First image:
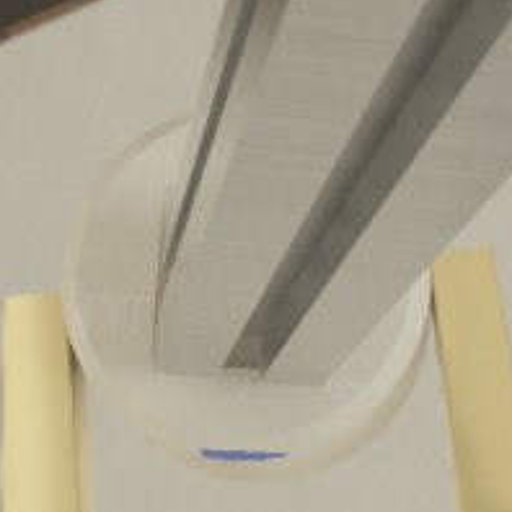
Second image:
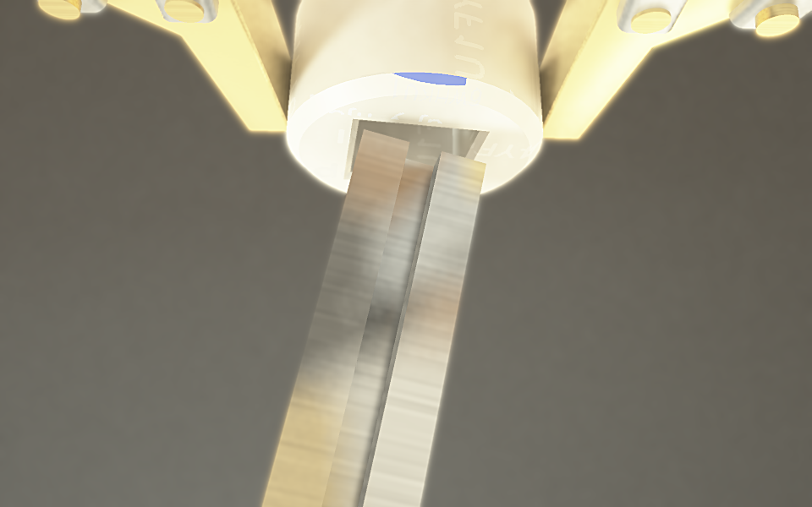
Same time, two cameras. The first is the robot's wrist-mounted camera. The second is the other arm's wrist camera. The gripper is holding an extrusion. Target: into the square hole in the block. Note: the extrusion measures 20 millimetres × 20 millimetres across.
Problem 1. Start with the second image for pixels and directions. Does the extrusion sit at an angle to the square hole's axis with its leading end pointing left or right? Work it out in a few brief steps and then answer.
Leading end at x=414, y=173
50 mm back along its center line: x=343, y=474
If it were straight, that would be at x=411, y=483
The difference has a component of 68.2 px left
At about 6.86 px/mm, that's 68.2 / 6.86 = 9.9 mm
Its rear end leans asin(9.9 / 50) = 11° that way, so its leading end points right
Answer: Right
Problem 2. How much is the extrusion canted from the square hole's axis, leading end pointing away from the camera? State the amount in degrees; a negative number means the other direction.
+1
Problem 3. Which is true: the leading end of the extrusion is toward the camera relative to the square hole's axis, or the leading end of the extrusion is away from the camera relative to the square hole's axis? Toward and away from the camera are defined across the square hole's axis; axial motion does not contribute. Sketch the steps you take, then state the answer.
The second image: leading end at x=414, y=173, square hole at x=410, y=157
The first image: leading end at x=243, y=298, square hole at x=249, y=277
Let g be the gap along the axis, d the offset away from the second image's camera, and s the offset to the right in the second image
s ≈ 0.6 mm
In the second image it looks 2.7 mm out along the axis: 0.89 g + 0.46 d = 2.7
In the first image it looks -2.1 mm out along the axis: 0.23 g + 0.93 d + 0.28 s = -2.1
Solving: g = 4.9 mm, d = -3.7 mm
Answer: Toward
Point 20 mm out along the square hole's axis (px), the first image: x=232, y=239
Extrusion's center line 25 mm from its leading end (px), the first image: x=268, y=250
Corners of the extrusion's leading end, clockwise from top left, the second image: x=363, y=129, x=486, y=163, x=455, y=209, x=352, y=181
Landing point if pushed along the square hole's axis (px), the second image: x=414, y=147
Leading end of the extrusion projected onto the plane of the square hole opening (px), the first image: x=247, y=306
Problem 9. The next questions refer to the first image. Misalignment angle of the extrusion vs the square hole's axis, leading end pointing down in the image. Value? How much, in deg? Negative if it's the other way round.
0
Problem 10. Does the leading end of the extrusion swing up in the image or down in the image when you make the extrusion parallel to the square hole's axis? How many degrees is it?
0°
